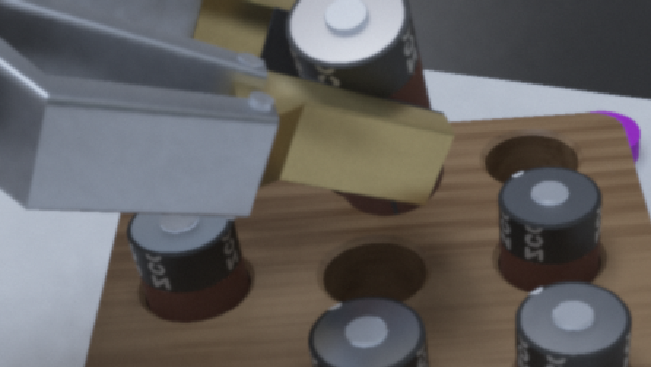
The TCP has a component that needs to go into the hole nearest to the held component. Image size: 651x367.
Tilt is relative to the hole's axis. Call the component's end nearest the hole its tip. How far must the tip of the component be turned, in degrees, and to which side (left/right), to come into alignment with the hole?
6 degrees, left
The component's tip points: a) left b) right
b
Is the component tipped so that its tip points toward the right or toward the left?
Its tip points toward the right.
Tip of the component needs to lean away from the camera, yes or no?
No
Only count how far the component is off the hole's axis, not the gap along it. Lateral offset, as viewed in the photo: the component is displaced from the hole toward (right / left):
Right
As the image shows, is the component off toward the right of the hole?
Yes
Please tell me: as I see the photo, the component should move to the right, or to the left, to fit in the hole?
To the left
